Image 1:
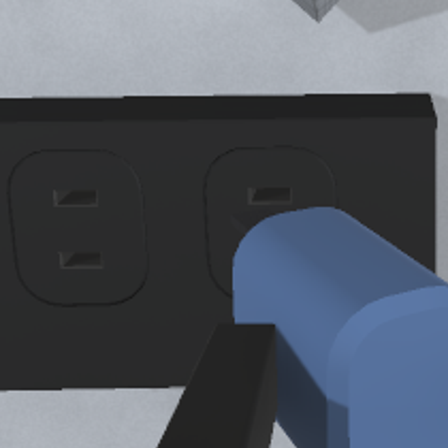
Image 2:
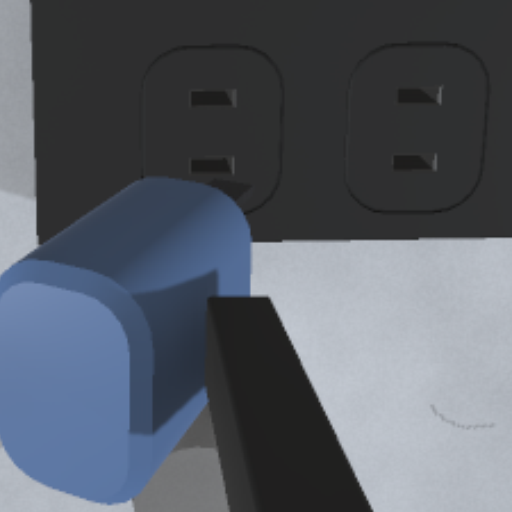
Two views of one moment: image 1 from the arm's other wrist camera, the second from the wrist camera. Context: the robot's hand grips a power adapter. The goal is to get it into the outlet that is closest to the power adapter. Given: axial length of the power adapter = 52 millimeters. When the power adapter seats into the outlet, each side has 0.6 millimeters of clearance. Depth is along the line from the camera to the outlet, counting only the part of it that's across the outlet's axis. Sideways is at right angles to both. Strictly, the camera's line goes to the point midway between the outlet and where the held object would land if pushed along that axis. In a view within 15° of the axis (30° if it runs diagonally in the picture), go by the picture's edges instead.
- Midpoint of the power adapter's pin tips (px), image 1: x=250, y=251
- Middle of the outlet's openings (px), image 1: x=271, y=226
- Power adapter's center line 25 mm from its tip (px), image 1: x=313, y=312
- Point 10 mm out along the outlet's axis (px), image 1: x=265, y=245
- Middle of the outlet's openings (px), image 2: x=212, y=132
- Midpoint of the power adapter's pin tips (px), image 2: x=233, y=225
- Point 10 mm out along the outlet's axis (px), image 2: x=218, y=150
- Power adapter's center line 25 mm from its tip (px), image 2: x=166, y=289
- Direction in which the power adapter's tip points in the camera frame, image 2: [0.45, -0.19, 0.87]
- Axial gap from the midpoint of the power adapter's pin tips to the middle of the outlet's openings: 28 mm
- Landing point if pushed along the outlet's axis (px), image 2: x=212, y=165
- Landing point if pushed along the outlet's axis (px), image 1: x=269, y=196
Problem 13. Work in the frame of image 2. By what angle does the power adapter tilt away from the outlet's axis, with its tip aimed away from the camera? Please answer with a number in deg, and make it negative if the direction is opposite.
11
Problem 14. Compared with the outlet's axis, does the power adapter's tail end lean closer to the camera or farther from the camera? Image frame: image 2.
Closer
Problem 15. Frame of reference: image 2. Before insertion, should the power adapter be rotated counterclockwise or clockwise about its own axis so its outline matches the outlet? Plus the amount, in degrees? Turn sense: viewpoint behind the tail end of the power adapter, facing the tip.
1° counterclockwise
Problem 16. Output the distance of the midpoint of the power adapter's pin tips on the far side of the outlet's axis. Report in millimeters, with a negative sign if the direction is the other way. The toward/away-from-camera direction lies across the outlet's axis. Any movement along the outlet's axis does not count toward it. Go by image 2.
6
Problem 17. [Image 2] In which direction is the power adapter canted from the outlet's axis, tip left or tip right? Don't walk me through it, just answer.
Right
